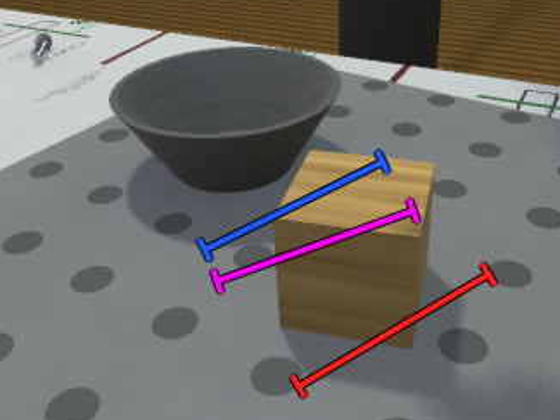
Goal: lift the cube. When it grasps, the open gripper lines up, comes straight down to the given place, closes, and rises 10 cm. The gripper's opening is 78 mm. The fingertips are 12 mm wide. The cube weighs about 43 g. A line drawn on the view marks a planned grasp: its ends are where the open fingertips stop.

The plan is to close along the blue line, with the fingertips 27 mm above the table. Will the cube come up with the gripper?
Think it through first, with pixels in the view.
Open fingertips: (204, 249) and (382, 161)
Way in: clear.
The fingers overlap it by 15 mm from their tips.
They meet a corner or a slope.
That's too steep for friction to hold.
Answer: No
